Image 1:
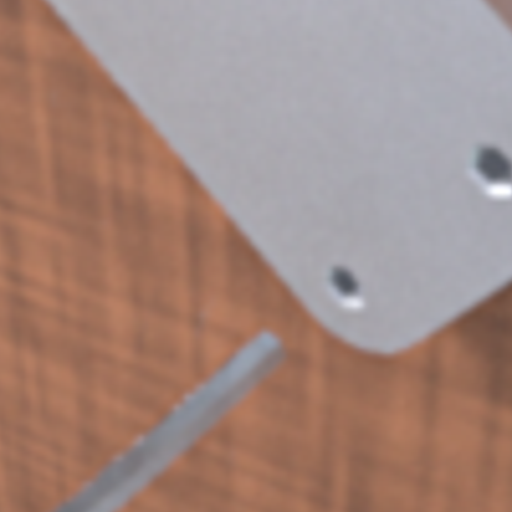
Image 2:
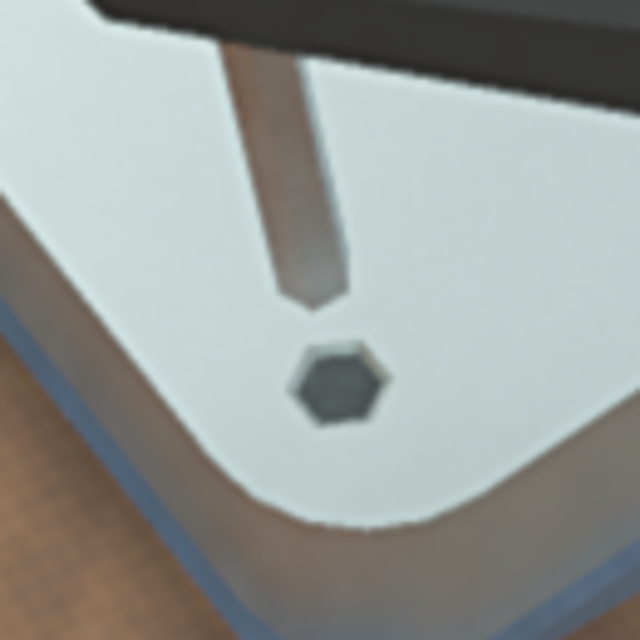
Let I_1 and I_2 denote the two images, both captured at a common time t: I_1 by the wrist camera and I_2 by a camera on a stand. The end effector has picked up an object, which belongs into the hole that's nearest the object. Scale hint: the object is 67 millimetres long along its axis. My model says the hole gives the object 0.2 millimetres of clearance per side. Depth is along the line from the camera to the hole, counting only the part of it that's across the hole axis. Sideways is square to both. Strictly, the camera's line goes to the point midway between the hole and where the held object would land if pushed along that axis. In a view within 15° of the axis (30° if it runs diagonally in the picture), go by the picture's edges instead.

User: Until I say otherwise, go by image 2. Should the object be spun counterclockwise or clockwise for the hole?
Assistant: Clockwise
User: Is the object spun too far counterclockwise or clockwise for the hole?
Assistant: Counterclockwise
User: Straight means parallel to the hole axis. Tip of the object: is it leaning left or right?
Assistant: Right.
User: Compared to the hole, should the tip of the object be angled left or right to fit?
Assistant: Left.
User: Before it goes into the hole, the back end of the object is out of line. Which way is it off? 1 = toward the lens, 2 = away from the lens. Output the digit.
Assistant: 1
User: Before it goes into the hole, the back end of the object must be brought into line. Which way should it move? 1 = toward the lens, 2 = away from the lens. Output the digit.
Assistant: 2
